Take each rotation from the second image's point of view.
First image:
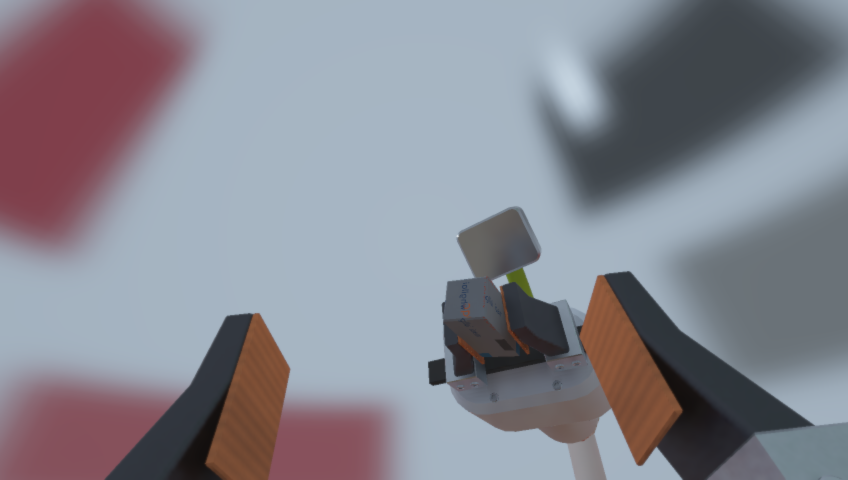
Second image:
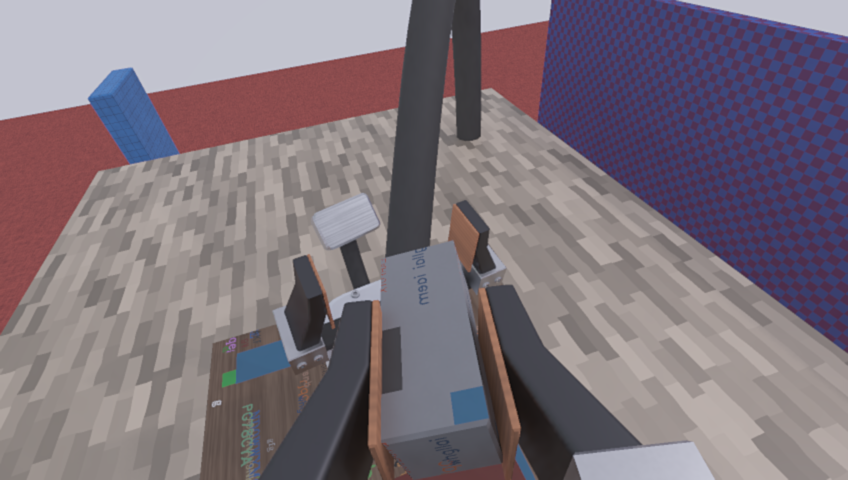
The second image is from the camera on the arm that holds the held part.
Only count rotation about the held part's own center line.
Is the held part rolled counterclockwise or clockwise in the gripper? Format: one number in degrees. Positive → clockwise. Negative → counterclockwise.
-11

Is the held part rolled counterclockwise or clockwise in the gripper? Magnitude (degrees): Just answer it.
11° counterclockwise
